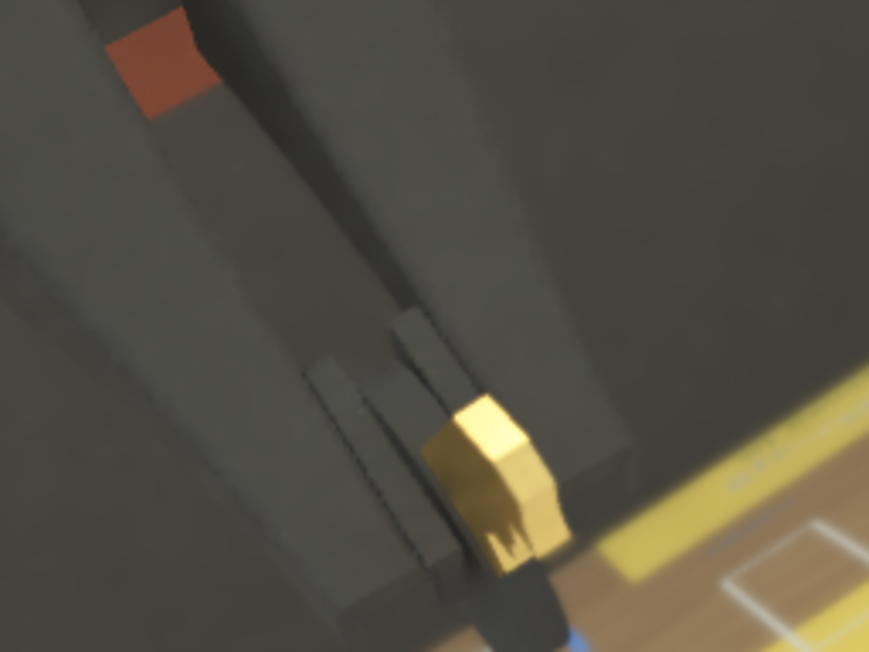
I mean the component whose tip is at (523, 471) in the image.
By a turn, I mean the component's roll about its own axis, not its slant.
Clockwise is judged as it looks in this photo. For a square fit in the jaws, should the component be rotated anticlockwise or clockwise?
Clockwise
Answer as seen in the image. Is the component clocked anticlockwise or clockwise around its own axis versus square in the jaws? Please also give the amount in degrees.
3° anticlockwise
